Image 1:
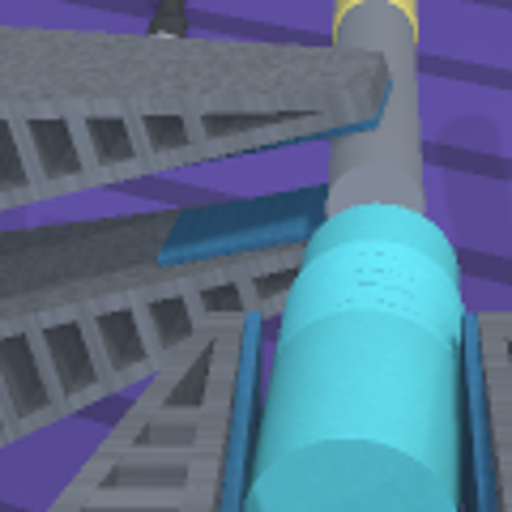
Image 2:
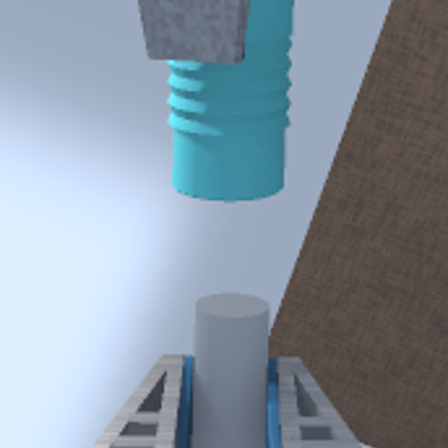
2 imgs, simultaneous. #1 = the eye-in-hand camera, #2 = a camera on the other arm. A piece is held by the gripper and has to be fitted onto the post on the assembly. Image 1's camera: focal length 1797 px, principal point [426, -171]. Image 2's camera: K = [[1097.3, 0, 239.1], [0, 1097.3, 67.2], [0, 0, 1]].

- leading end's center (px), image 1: [379, 274]
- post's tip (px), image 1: [375, 208]
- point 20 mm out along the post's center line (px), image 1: [375, 285]
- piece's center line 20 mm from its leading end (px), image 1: [369, 366]
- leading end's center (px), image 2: [228, 185]
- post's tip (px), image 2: [232, 304]
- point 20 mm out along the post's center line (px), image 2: [235, 188]
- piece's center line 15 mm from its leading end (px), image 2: [229, 98]
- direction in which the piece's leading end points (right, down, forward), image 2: [-0.02, 0.99, 0.16]
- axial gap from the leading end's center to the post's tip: 20.3 mm
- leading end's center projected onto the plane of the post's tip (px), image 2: [224, 303]
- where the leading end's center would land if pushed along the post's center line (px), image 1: [379, 197]
